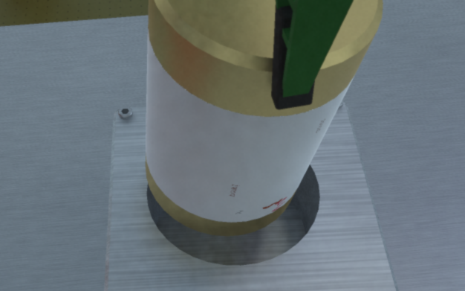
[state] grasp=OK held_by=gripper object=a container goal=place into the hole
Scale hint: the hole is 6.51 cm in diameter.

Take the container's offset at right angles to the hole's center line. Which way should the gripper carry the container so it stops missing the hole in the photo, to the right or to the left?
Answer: It should carry it to the right.
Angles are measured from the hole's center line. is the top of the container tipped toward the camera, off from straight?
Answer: yes
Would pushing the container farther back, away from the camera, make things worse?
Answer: Yes
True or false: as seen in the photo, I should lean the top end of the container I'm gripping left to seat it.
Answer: True
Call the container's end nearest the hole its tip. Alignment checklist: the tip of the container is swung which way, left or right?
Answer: left
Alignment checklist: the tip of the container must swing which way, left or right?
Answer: right
